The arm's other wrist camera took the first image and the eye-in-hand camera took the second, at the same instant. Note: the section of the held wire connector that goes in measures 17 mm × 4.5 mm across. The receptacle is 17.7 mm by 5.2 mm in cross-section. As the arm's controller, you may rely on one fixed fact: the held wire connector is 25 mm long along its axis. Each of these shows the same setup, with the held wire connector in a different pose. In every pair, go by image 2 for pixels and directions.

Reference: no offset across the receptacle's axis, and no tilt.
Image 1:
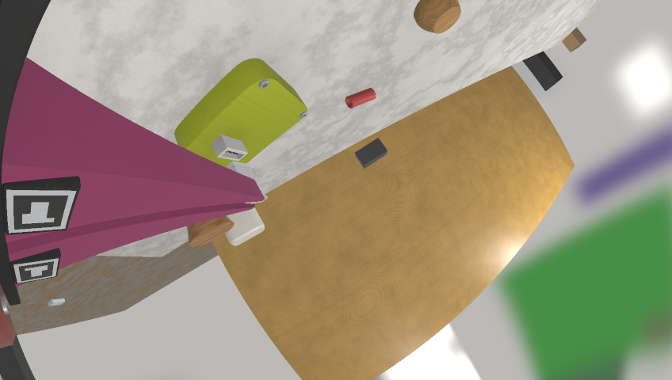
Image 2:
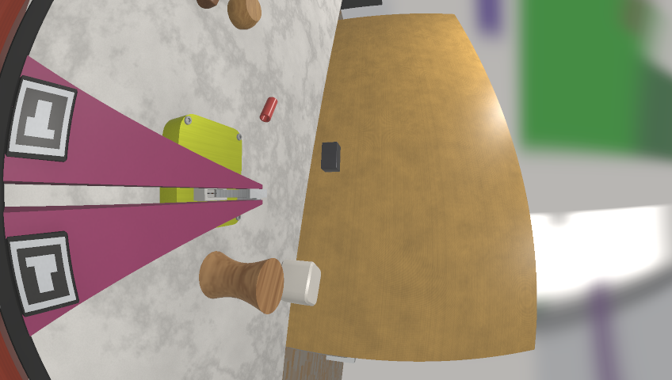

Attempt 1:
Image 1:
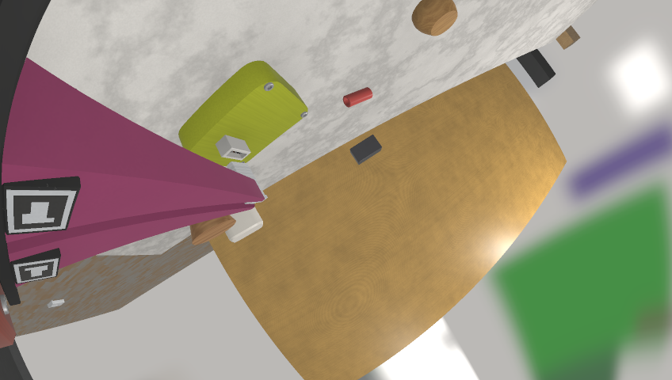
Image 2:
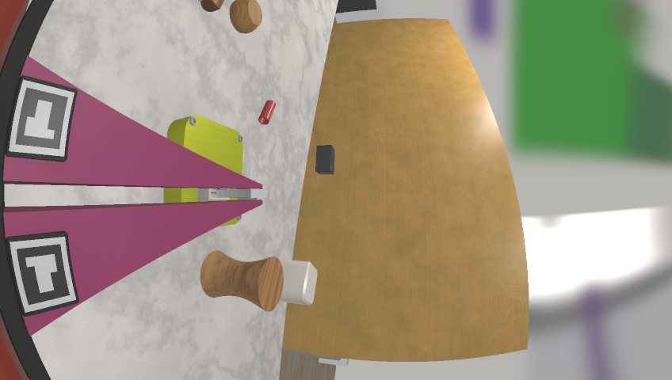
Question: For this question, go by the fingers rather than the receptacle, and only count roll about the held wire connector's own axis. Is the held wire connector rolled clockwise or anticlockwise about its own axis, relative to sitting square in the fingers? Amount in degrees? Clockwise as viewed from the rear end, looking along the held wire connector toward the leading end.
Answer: 0°

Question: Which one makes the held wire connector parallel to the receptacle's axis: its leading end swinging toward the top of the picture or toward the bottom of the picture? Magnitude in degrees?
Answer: 0°

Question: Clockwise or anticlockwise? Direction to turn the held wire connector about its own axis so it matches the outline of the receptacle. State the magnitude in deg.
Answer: 1° clockwise

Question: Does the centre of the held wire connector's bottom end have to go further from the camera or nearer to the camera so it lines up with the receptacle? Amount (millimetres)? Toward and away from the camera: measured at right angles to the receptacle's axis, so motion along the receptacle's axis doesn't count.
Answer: 5.2 mm further

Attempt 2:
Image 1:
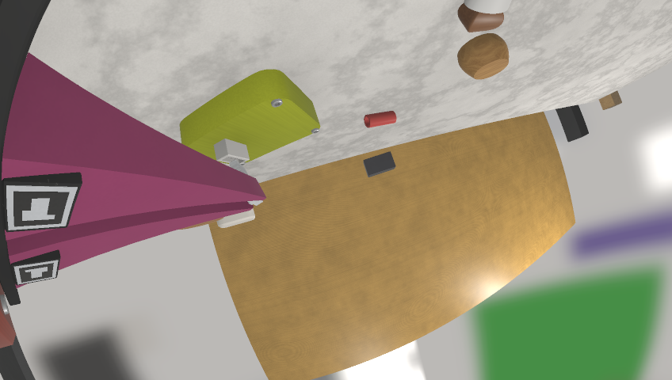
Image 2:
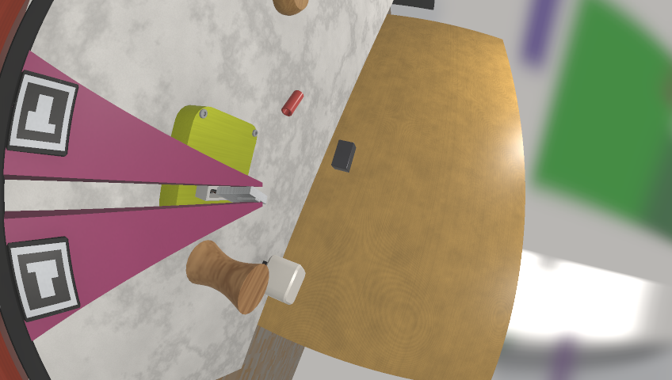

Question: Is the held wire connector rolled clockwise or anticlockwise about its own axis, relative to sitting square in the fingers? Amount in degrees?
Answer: 19° clockwise

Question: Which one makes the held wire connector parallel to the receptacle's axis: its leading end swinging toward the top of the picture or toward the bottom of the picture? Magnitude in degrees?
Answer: 15° up

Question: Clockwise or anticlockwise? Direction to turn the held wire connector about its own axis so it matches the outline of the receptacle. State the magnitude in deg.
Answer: 19° anticlockwise

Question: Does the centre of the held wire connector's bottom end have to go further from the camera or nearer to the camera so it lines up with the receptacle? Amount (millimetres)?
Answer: 2.0 mm nearer

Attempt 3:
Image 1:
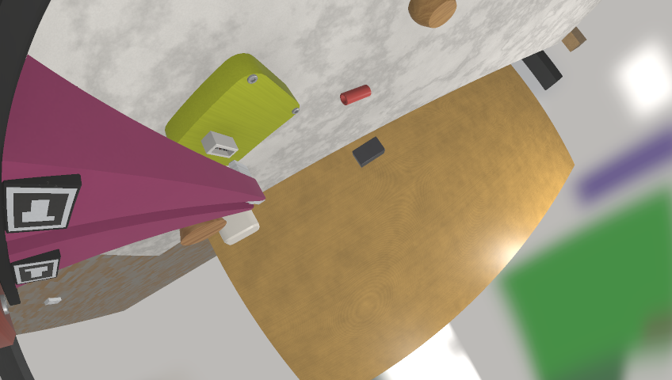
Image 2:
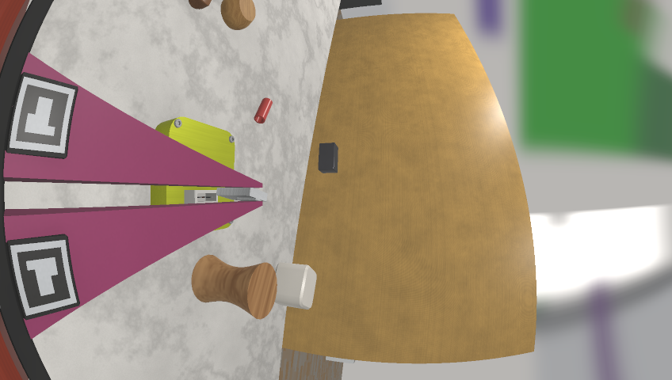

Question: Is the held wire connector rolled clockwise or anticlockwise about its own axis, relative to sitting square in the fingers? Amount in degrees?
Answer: 11° clockwise

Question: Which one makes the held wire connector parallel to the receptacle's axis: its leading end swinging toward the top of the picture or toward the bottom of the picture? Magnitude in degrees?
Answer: 1° down

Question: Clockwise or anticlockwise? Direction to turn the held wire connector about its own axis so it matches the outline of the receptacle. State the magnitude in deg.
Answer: 11° anticlockwise

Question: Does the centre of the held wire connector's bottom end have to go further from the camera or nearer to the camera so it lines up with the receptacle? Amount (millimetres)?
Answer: 5.4 mm nearer

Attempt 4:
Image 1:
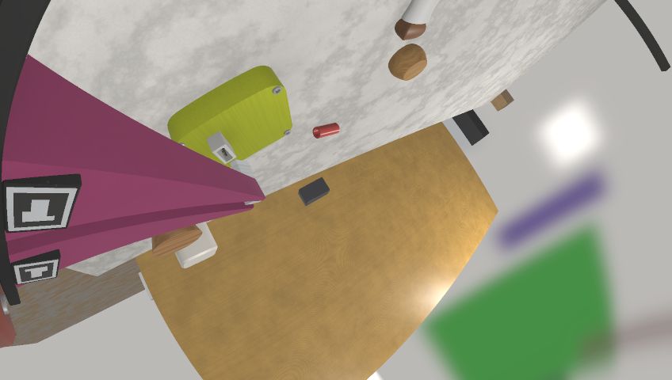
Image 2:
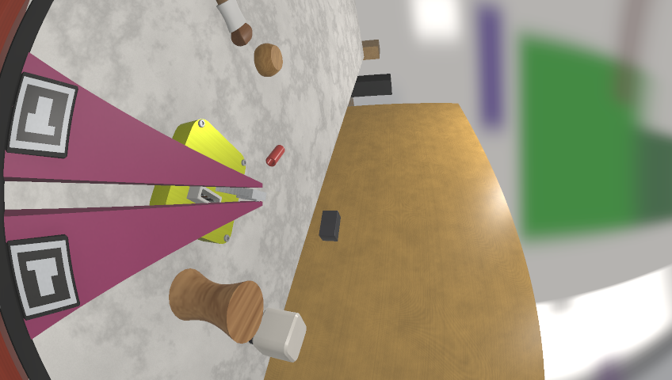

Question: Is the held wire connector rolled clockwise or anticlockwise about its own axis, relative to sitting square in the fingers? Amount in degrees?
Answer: 6° clockwise

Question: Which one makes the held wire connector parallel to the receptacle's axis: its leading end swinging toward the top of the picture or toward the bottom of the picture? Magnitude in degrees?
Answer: 9° down

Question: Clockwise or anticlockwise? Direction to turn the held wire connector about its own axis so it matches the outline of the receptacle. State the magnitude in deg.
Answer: 15° clockwise

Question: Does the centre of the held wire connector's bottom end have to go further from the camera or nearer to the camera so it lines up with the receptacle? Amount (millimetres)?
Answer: 2.1 mm nearer

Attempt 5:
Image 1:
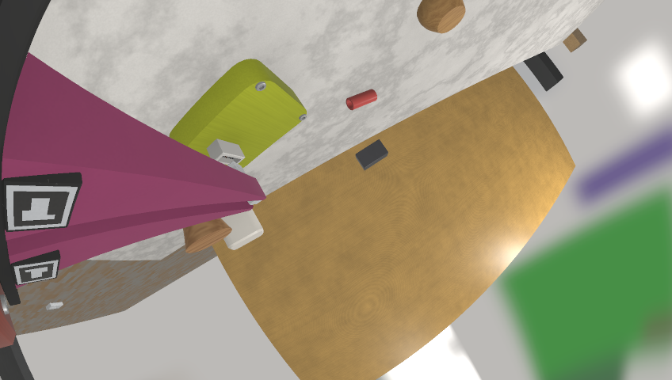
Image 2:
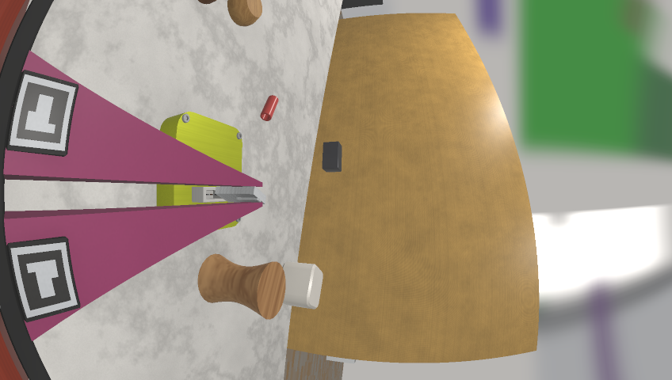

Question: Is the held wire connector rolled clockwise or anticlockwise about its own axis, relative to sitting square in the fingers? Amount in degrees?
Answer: 19° clockwise

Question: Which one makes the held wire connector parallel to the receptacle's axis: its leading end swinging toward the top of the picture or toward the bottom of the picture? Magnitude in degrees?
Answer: 1° down

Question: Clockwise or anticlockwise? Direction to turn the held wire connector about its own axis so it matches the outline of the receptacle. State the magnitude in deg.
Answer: 19° anticlockwise

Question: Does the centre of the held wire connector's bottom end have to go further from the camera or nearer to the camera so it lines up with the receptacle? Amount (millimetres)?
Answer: 2.1 mm nearer
